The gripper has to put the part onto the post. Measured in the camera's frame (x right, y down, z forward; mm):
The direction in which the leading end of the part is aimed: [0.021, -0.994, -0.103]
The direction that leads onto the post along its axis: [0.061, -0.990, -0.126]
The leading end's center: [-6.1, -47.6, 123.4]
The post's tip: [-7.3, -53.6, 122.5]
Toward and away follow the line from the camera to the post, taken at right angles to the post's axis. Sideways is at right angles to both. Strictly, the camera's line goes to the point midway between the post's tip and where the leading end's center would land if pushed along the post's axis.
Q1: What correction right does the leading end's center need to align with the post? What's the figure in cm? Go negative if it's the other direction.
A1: -0.16
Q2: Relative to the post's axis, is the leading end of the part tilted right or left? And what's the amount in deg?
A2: left, 2°
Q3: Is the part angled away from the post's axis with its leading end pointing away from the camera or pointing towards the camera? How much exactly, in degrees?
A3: away, 1°
